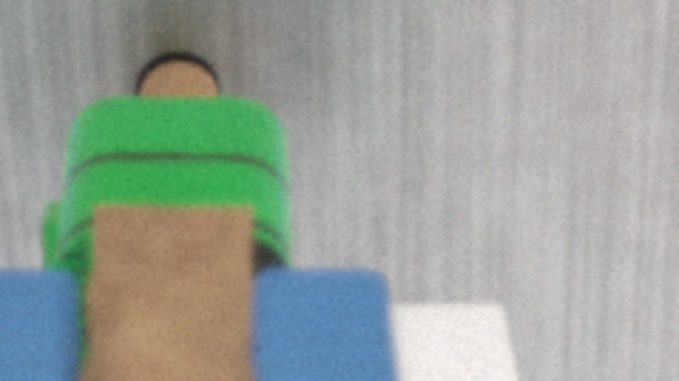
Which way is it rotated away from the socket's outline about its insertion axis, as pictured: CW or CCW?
CW

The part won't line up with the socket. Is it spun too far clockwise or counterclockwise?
It's spun 3° too far clockwise.

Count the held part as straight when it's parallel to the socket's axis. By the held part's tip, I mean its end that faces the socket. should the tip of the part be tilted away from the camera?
yes
